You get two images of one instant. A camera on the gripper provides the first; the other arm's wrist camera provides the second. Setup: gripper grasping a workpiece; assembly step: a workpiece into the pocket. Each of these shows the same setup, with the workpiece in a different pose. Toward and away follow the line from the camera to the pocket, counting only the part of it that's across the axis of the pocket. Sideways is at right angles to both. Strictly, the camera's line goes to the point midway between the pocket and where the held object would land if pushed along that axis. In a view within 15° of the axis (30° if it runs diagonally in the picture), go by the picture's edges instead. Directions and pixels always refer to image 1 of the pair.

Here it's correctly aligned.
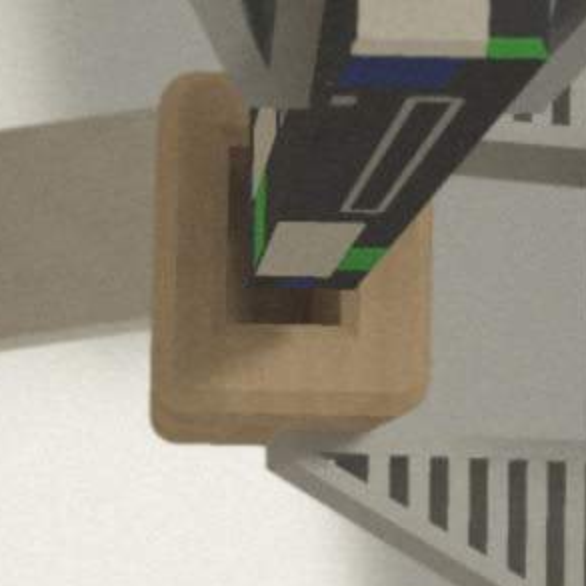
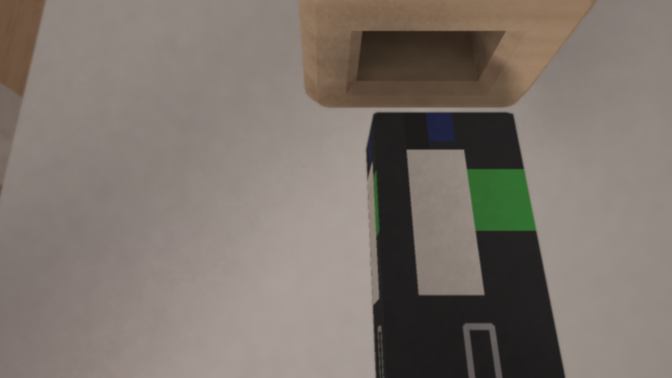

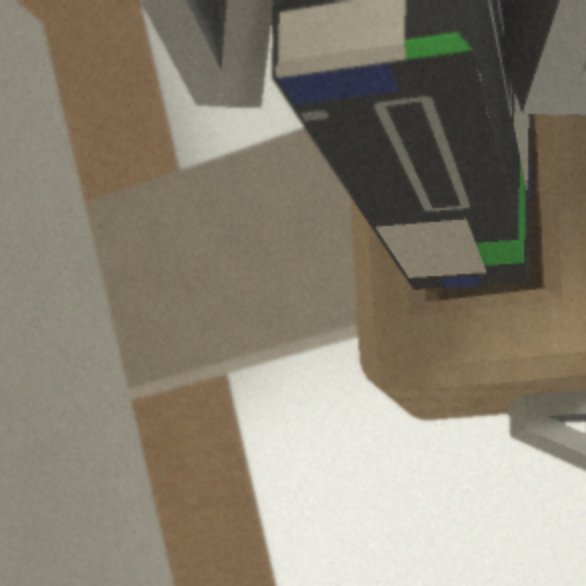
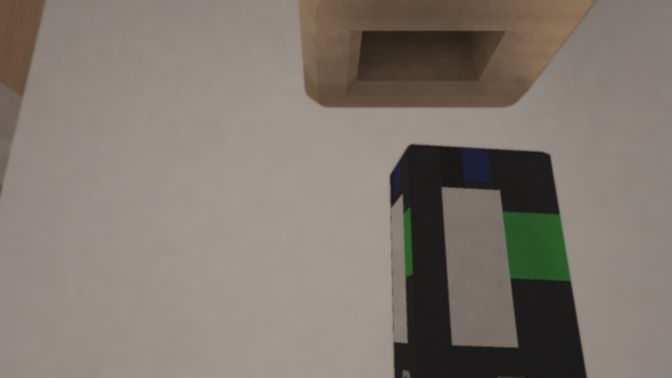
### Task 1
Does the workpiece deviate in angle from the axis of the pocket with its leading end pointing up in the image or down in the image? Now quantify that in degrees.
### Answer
Down, 2°

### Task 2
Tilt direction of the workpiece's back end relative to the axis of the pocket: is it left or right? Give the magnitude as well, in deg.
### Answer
Left, 3°
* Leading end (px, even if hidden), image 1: (472, 196)
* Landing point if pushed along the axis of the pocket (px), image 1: (480, 235)
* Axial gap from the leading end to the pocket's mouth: 1.59 cm

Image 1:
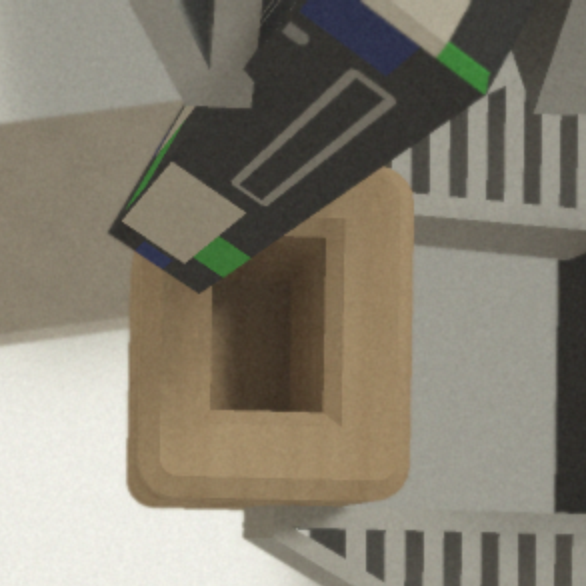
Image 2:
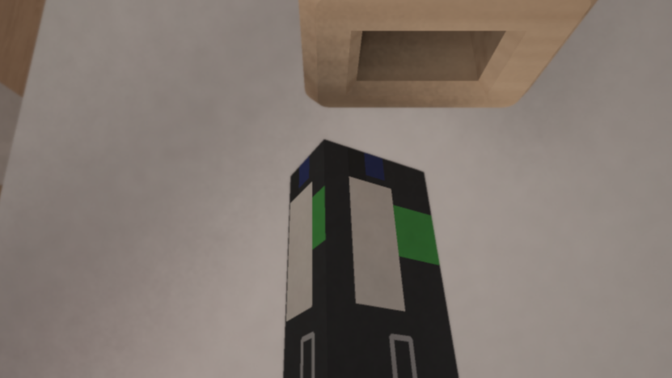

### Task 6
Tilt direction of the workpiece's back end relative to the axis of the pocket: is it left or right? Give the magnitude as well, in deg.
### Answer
Right, 10°
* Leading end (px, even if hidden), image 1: (195, 190)
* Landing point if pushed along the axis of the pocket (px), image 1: (184, 227)
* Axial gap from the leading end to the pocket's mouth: 1.32 cm

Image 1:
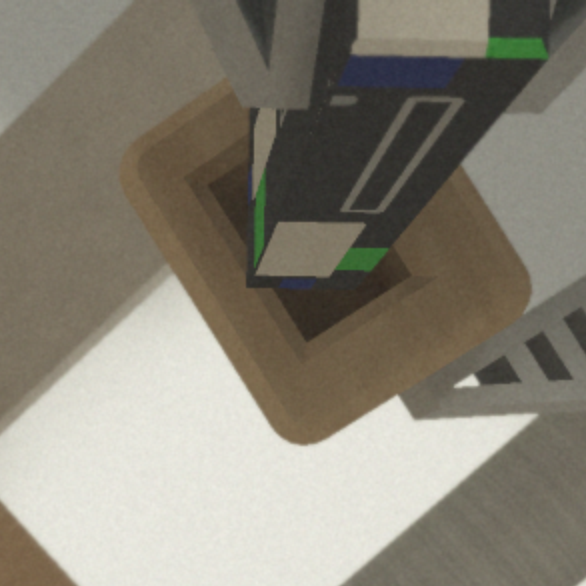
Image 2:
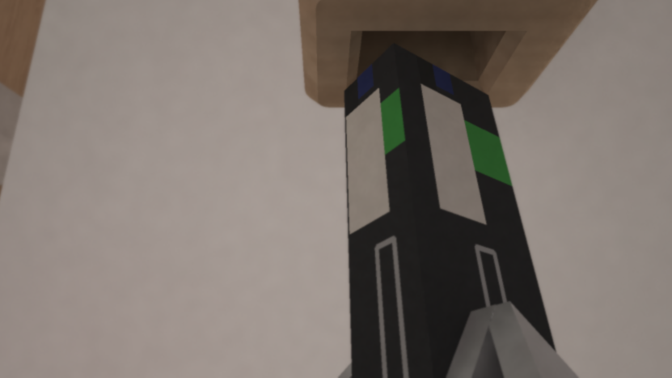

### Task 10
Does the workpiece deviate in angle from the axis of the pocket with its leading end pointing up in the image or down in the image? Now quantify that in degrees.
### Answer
Down, 5°

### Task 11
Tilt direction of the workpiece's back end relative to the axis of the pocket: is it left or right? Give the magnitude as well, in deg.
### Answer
Right, 8°
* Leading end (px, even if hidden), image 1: (301, 201)
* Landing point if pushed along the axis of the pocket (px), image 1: (300, 210)
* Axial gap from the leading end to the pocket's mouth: 0.43 cm
